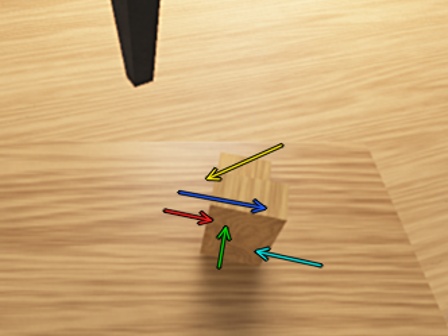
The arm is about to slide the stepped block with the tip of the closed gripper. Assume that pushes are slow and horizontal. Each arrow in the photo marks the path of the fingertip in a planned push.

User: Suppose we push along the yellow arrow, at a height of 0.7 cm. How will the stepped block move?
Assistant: It slides, and turns counterclockwise by about 30° (seen from above).
